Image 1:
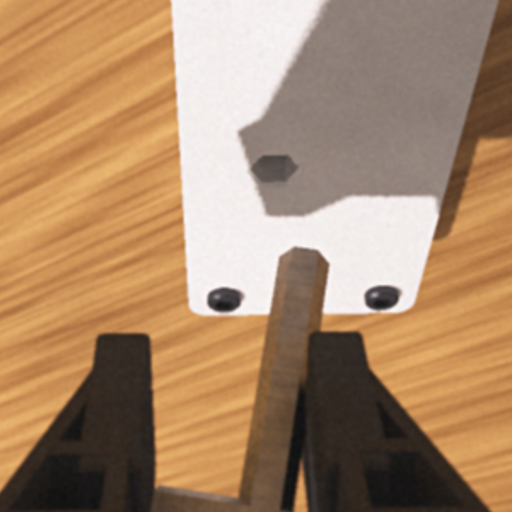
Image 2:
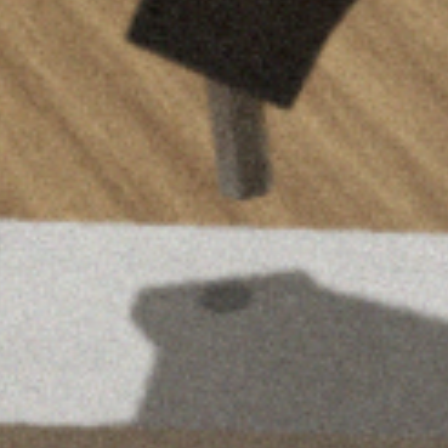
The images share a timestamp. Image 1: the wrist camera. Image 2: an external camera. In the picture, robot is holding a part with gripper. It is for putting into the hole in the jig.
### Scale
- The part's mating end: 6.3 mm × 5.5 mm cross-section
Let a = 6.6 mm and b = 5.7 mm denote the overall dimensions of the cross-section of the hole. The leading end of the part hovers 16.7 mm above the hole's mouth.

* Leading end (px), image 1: x=304, y=257
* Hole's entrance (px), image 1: x=274, y=171
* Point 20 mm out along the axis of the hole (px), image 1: x=280, y=299
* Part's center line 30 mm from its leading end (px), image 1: x=268, y=490
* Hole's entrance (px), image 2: x=225, y=294
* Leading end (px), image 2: x=247, y=190
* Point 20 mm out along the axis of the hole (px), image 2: x=211, y=149
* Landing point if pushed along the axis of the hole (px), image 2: x=259, y=311
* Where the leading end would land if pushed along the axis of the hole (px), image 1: x=298, y=149
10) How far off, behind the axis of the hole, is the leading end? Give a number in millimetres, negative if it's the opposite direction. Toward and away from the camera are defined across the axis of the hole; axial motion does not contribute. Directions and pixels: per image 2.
-3.9
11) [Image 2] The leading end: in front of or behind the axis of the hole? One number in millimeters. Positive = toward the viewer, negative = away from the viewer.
3.9
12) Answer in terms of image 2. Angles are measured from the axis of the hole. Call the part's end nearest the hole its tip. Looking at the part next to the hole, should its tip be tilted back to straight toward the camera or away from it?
Its tip should be tilted back away from the camera.
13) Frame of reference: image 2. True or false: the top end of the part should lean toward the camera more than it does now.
True
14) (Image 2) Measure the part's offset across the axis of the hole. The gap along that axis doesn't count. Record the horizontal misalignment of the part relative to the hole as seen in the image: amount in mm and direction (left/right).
3.5 mm right
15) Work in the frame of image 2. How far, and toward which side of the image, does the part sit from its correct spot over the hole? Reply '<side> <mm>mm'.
right 3.5mm
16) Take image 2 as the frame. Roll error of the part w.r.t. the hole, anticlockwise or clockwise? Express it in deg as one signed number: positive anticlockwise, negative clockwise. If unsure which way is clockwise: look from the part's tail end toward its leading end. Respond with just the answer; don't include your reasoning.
-1
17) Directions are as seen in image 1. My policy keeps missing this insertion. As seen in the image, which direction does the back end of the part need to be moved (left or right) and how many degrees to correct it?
Right, 11 degrees
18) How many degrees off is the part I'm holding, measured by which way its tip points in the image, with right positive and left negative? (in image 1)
11°
